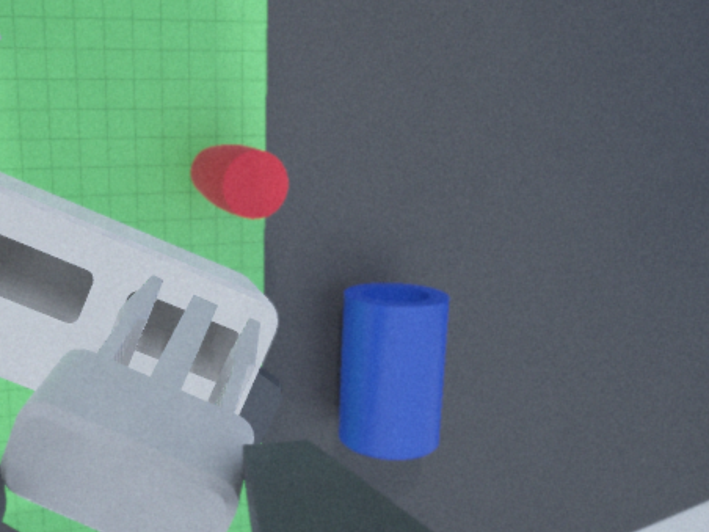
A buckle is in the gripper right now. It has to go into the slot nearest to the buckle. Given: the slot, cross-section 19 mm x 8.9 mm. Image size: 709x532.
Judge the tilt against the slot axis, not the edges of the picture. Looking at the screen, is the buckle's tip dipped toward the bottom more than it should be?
No
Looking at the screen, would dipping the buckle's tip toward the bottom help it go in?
Yes
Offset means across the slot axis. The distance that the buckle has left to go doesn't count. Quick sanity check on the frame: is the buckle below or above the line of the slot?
Above
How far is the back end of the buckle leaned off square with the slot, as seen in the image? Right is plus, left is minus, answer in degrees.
-13°
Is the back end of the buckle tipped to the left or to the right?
left
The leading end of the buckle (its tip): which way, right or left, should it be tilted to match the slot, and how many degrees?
Left, 13°
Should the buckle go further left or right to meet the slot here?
left
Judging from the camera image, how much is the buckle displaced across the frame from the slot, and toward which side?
2.1 mm toward the right
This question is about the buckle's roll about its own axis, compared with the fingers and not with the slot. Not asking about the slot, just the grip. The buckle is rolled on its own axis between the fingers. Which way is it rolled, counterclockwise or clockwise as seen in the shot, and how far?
Clockwise, 26°
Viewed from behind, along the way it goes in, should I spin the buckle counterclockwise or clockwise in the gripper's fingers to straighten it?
counterclockwise
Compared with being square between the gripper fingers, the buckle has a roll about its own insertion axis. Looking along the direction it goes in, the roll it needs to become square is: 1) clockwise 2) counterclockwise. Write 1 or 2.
2
